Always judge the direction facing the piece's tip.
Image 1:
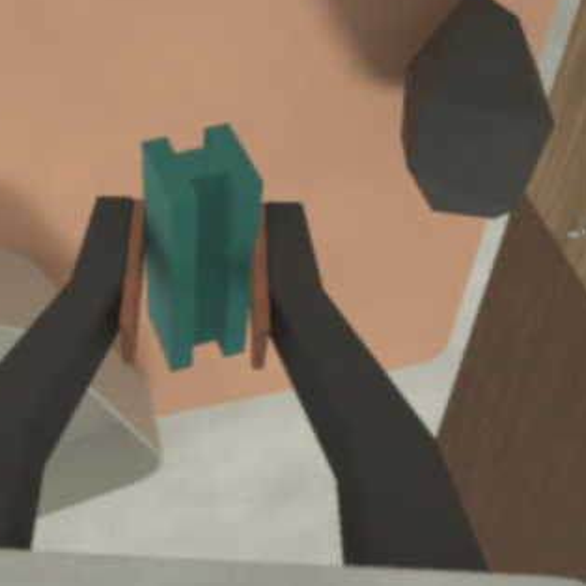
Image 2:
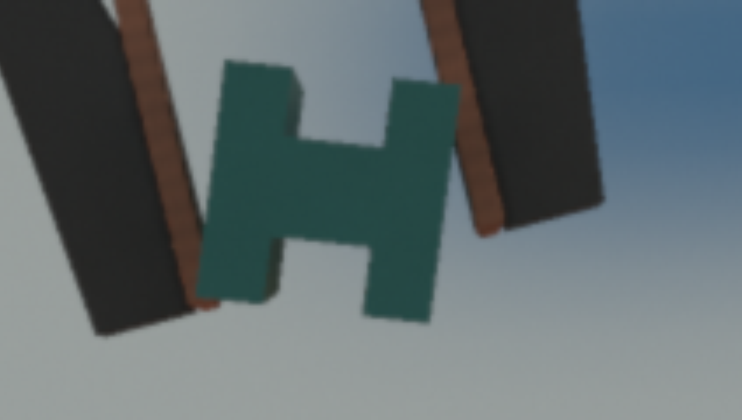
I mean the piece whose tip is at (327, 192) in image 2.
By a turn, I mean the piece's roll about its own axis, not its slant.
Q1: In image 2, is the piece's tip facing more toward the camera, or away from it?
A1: Toward
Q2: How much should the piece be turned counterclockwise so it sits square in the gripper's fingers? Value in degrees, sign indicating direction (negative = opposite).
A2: +21.2
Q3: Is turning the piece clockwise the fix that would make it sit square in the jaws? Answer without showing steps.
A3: No
